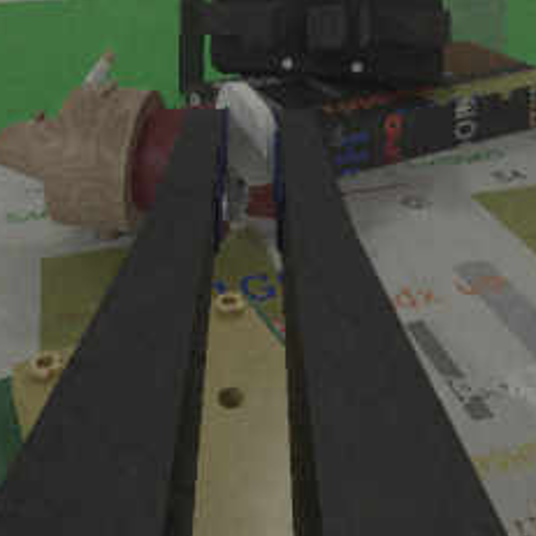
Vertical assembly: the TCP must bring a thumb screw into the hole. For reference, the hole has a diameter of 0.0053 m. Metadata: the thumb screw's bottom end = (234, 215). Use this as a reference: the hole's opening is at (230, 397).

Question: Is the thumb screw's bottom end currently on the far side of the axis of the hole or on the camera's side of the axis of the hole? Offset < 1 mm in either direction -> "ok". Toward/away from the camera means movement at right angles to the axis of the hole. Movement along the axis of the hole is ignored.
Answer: camera's side
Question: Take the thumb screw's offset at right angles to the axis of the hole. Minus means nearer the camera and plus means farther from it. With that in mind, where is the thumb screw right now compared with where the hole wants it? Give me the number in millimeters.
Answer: -4 mm
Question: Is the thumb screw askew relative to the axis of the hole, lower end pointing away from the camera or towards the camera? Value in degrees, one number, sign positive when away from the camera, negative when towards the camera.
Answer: +8
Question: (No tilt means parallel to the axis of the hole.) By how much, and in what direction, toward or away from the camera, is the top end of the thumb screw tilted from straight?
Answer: 8° toward the camera
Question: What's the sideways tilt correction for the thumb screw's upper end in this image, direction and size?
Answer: Left, 6°
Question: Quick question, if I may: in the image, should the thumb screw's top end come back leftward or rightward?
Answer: It should come back 6° leftward.
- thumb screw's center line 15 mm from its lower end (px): (243, 143)
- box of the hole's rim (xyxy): [217, 387, 244, 408]
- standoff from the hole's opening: 39 mm
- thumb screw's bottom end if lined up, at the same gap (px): (234, 203)
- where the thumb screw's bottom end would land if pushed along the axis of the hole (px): (230, 415)
